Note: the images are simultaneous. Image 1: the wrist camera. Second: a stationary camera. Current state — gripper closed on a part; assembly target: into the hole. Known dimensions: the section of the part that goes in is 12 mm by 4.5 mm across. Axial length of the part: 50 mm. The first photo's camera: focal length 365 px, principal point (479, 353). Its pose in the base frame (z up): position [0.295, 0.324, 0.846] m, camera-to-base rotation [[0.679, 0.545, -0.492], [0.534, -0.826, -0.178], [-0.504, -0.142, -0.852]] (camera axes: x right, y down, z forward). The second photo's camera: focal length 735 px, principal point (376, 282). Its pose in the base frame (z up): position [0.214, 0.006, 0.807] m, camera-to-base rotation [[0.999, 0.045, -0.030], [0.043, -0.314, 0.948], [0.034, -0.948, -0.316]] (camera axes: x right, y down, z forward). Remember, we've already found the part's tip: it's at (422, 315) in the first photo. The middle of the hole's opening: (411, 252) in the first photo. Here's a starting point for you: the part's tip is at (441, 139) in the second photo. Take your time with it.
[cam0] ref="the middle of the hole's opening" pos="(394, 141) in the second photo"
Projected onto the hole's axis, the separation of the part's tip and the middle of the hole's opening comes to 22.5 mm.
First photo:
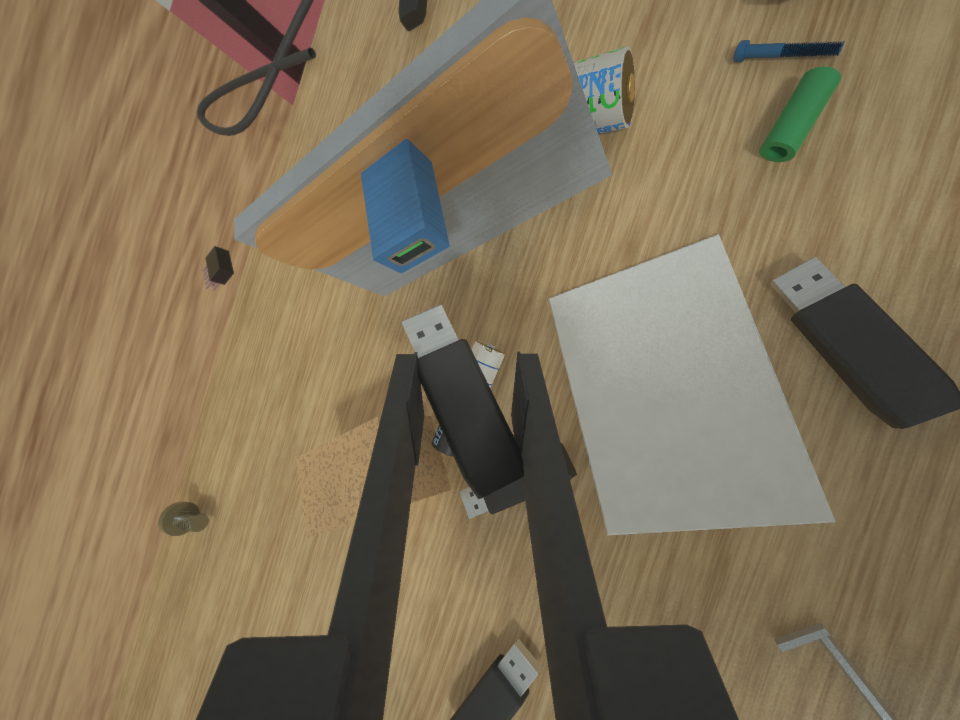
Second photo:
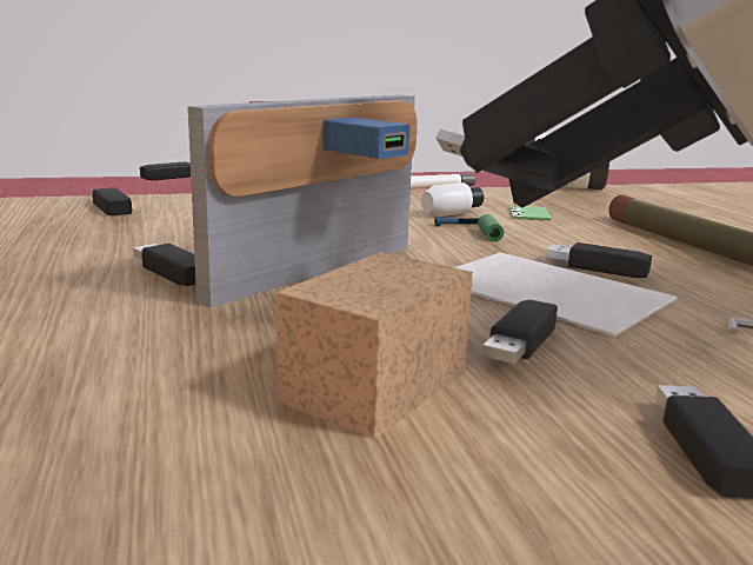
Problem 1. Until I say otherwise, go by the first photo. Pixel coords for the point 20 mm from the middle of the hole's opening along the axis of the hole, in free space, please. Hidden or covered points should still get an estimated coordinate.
(422, 312)
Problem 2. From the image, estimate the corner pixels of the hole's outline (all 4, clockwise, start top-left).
(391, 258), (422, 240), (432, 246), (402, 264)
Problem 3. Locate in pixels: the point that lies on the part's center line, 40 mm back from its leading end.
(484, 449)
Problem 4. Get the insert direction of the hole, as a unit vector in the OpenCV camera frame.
[-0.21, -0.94, 0.28]
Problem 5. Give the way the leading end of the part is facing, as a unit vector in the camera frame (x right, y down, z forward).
[-0.43, -0.88, 0.21]
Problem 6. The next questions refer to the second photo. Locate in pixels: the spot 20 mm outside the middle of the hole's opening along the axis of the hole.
(433, 147)
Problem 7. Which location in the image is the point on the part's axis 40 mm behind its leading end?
(534, 167)
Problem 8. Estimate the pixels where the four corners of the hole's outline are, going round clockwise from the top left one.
(385, 136), (404, 134), (403, 146), (385, 148)
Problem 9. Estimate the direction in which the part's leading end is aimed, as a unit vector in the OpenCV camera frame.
[-0.85, -0.34, 0.41]
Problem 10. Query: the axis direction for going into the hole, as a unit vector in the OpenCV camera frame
[-0.76, -0.23, 0.61]
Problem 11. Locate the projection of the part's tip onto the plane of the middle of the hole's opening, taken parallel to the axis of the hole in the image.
(397, 133)
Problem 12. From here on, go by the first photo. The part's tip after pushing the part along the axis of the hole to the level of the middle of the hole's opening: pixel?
(409, 246)
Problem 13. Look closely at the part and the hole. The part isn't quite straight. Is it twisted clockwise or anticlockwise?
clockwise
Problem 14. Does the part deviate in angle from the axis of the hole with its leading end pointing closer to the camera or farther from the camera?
closer
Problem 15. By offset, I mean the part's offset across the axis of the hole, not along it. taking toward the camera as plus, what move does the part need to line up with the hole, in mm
-3.6 mm
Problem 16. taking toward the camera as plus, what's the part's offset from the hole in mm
+3.6 mm
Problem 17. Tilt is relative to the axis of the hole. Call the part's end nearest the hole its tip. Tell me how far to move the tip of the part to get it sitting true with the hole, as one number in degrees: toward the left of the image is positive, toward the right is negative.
-14°
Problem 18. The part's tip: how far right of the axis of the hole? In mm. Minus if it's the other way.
-0.2
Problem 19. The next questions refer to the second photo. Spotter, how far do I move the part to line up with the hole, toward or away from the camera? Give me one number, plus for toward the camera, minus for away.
+1.4 mm
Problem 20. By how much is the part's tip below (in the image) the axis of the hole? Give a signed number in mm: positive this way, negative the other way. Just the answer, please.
-3.3
